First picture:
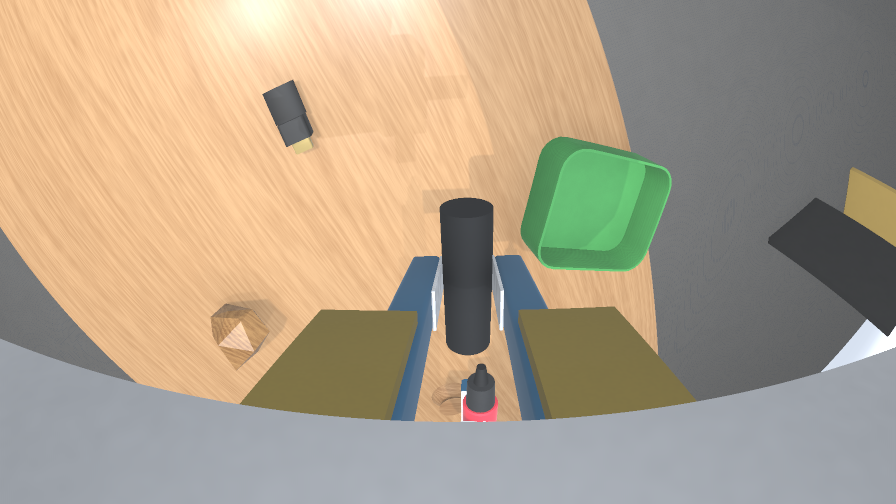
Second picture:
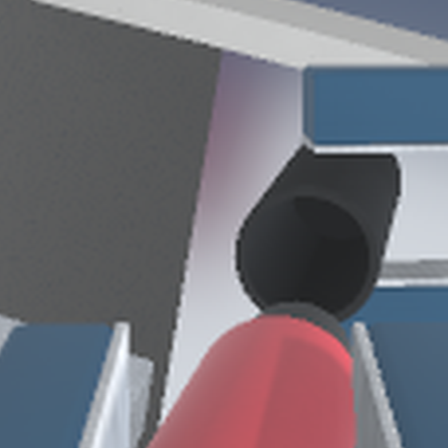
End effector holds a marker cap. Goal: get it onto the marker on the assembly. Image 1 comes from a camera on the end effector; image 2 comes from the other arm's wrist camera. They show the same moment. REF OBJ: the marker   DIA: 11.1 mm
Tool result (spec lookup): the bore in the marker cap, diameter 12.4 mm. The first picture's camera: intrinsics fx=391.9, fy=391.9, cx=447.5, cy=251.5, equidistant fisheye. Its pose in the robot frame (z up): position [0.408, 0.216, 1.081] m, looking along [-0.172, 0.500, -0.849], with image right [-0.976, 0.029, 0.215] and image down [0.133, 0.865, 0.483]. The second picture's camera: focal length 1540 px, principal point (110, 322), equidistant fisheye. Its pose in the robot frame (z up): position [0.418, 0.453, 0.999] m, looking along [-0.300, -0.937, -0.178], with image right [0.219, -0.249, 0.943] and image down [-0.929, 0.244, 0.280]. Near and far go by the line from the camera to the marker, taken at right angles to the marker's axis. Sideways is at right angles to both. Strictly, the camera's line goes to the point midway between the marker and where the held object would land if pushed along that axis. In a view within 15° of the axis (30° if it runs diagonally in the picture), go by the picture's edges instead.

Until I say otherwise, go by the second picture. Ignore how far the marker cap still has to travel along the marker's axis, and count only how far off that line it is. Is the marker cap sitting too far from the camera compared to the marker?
No

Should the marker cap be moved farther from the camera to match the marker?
Yes
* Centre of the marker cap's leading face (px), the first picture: (468, 340)
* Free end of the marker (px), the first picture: (481, 366)
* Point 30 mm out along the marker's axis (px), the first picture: (483, 297)
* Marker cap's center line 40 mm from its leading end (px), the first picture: (466, 232)
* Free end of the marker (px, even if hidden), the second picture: (304, 334)
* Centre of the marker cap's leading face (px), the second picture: (307, 258)
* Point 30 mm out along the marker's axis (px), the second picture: (332, 264)
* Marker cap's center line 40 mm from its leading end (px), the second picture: (340, 190)
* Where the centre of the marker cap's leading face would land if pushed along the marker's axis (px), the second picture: (294, 285)
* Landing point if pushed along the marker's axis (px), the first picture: (468, 365)

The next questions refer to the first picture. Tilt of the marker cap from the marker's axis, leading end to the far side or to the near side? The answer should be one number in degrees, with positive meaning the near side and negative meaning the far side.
0
